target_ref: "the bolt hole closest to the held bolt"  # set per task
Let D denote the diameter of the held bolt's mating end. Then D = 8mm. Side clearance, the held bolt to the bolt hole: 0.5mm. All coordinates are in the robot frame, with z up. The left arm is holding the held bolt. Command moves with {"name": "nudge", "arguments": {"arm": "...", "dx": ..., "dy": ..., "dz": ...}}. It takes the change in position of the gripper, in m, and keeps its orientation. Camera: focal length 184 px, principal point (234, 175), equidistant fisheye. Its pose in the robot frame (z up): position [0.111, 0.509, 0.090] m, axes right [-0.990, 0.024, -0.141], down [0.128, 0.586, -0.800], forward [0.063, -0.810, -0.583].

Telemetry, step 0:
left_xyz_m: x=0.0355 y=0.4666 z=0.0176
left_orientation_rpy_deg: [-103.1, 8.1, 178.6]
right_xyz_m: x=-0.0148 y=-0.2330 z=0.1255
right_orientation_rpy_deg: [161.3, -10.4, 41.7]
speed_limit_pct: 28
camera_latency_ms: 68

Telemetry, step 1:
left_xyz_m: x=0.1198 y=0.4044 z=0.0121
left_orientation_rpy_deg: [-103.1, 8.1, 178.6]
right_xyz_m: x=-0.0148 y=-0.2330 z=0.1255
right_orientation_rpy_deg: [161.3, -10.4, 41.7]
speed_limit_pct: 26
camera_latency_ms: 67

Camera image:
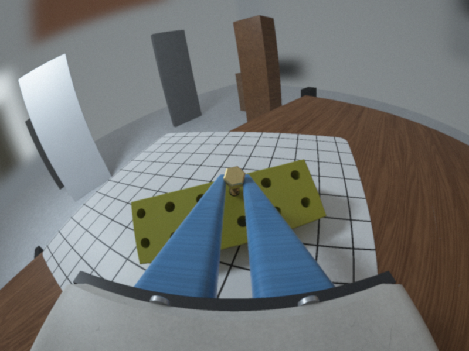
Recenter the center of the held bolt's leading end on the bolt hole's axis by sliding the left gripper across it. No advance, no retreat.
{"name": "nudge", "arguments": {"arm": "left", "dx": 0.0000, "dy": 0.0000, "dz": 0.0000}}
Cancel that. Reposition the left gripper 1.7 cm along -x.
{"name": "nudge", "arguments": {"arm": "left", "dx": -0.0170, "dy": 0.0000, "dz": 0.0000}}
